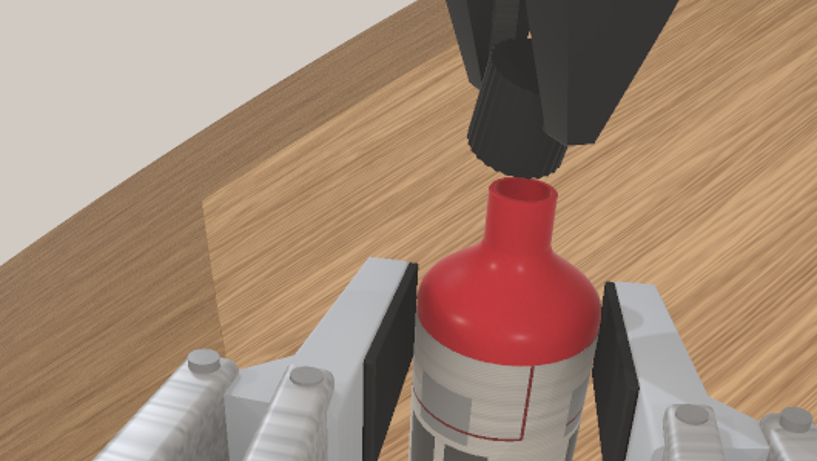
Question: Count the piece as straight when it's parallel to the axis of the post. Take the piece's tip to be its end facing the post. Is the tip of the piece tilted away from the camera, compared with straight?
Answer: Yes
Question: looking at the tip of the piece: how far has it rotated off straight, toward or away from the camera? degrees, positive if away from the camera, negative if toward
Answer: +18°
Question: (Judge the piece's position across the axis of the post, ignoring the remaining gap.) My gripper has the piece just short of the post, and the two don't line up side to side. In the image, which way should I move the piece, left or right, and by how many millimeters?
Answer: Right, 2.5 mm
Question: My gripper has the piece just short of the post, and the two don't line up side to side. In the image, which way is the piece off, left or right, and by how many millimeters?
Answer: Left, 2.5 mm
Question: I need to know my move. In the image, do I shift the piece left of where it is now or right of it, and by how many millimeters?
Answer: Right of it, 2.5 mm
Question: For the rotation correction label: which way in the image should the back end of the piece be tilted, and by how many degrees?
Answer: Left, 10°
